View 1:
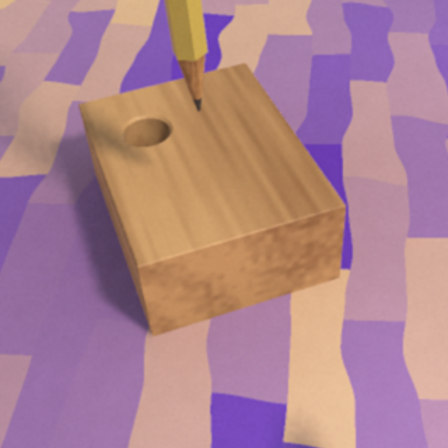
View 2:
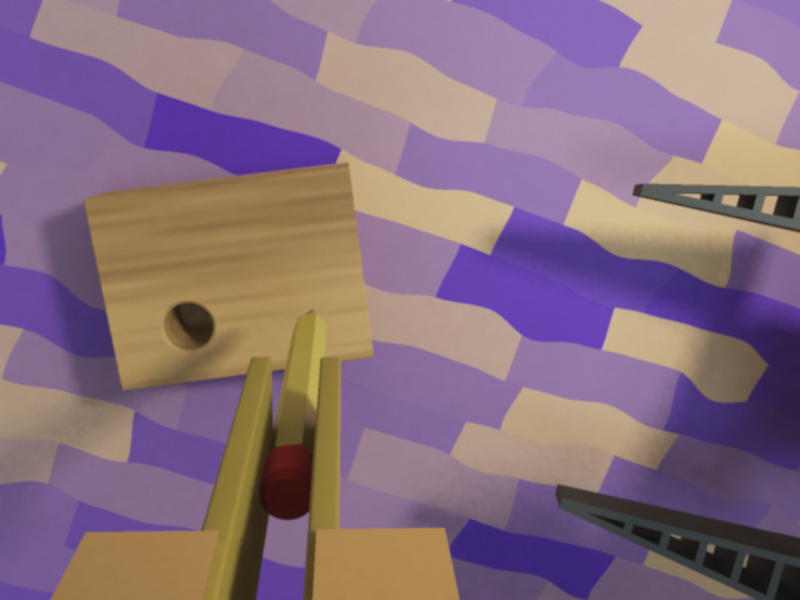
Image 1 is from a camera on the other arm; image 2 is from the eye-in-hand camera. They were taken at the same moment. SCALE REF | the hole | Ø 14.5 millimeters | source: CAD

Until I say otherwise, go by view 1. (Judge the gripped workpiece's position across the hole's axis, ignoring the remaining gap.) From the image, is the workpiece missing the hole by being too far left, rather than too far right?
No
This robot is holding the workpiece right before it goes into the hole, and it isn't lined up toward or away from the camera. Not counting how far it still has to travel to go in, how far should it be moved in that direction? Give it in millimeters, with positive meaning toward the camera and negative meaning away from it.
-36.7 mm
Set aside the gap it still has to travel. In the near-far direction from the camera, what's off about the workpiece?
It's too near the camera.
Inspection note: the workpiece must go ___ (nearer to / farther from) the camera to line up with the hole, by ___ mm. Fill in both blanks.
Farther from, 36.7 mm
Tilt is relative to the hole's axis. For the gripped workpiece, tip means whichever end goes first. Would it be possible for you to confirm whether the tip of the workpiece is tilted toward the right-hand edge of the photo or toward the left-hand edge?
It is tilted toward the right-hand edge.
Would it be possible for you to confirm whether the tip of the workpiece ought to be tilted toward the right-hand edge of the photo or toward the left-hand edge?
It ought to be tilted toward the left-hand edge.
